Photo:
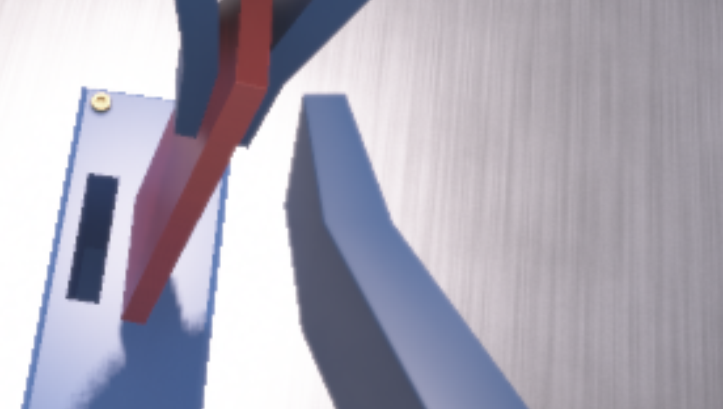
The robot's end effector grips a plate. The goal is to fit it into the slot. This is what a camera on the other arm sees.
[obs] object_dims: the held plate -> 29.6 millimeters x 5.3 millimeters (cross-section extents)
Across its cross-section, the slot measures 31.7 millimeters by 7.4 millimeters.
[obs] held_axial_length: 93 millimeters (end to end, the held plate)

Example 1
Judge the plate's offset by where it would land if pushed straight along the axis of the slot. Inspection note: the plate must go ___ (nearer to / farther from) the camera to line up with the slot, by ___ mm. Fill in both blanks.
Farther from, 6 mm
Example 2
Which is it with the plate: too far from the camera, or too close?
Too close to the camera, 6 mm.
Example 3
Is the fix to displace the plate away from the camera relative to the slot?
Yes
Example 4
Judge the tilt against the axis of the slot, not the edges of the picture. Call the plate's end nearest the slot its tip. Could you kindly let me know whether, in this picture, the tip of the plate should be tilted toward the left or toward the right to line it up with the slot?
The tip should be tilted toward the right.
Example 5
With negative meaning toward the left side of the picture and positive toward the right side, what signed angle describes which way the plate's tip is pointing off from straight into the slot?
-9°
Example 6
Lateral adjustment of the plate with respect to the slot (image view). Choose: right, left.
Left
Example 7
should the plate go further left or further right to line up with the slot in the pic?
further left
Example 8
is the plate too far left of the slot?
no
